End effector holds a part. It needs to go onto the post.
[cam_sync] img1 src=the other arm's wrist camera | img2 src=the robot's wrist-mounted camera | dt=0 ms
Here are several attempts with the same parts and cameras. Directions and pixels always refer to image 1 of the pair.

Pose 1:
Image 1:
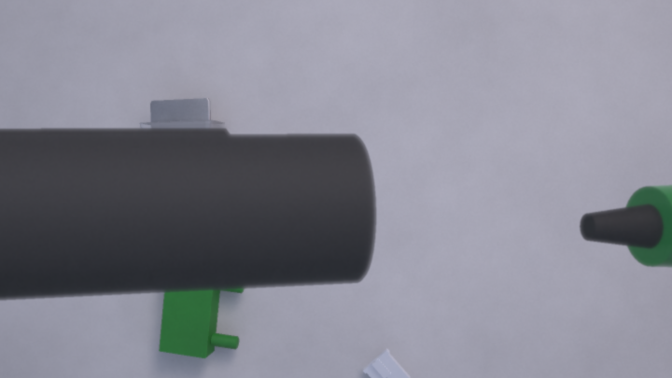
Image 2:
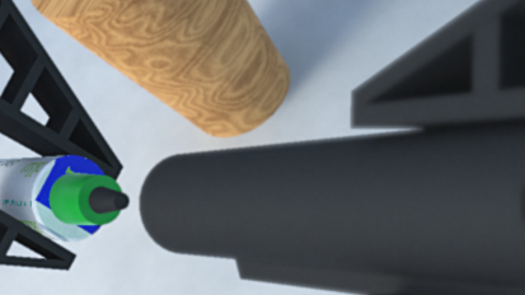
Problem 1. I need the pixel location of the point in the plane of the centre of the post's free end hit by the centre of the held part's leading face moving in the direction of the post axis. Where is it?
(615, 206)

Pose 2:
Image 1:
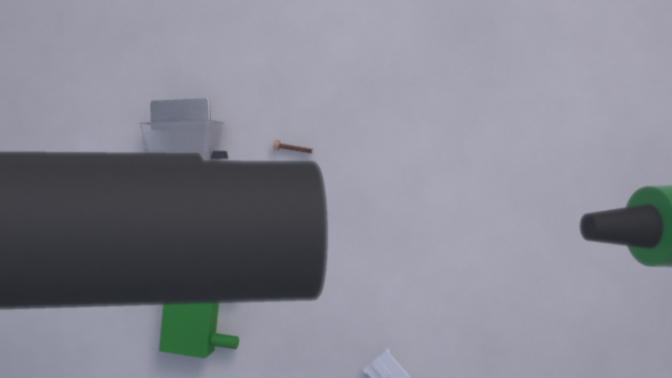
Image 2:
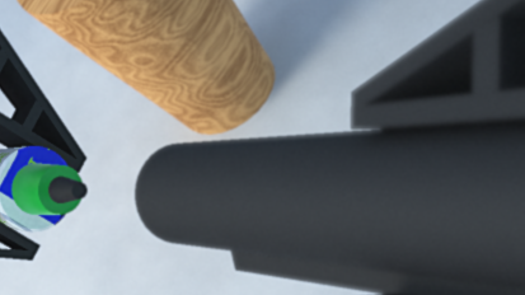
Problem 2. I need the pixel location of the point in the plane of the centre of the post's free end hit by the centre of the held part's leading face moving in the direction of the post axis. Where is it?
(587, 227)

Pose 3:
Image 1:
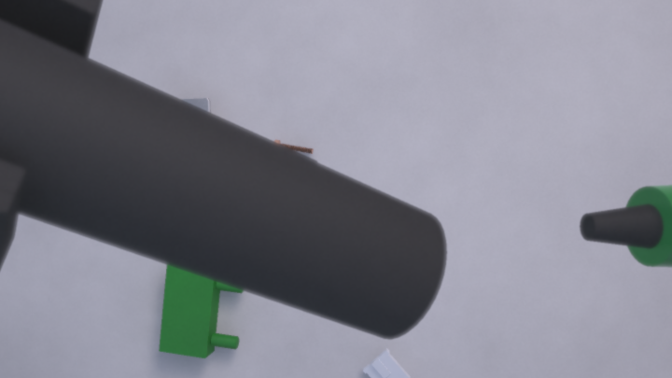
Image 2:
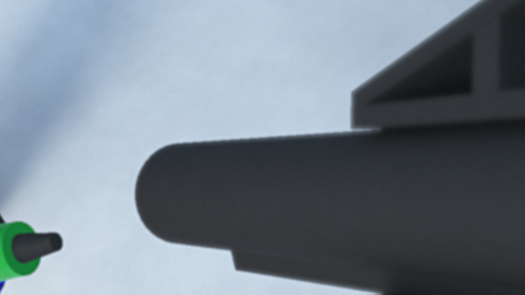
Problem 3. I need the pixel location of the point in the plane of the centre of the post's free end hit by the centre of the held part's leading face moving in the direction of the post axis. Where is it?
(582, 270)

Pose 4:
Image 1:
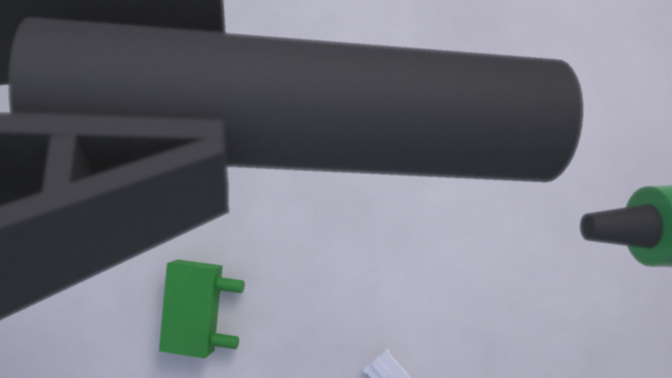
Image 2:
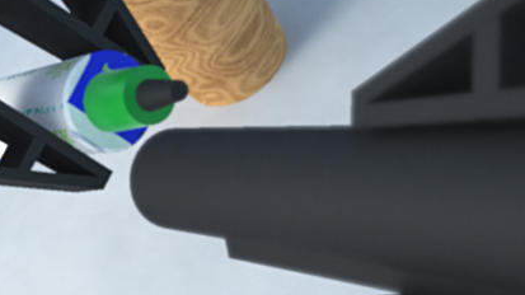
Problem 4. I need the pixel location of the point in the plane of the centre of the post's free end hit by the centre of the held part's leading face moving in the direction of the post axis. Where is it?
(567, 121)

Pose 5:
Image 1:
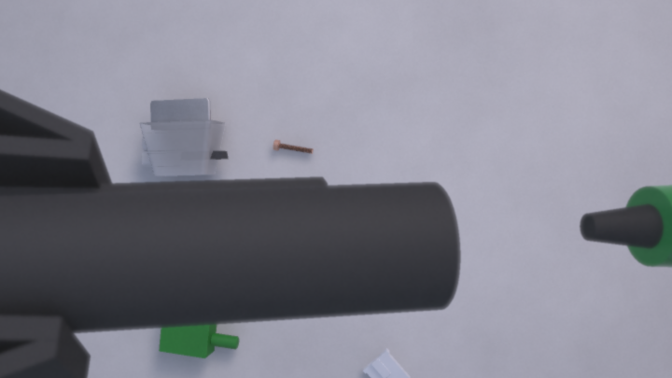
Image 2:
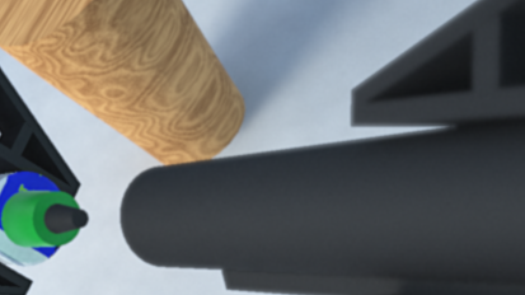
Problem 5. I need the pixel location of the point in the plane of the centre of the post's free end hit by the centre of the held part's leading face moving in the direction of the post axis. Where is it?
(570, 243)

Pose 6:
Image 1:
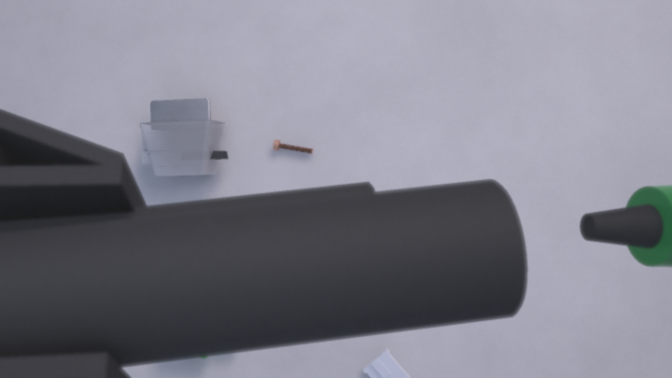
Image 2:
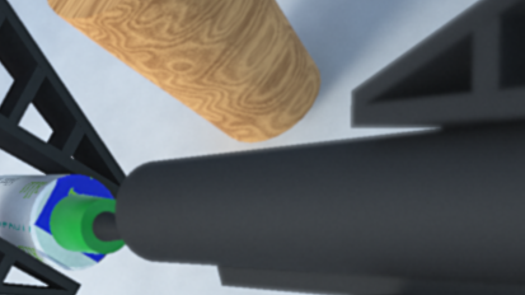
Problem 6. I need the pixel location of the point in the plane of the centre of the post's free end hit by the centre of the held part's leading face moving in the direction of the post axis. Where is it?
(605, 245)
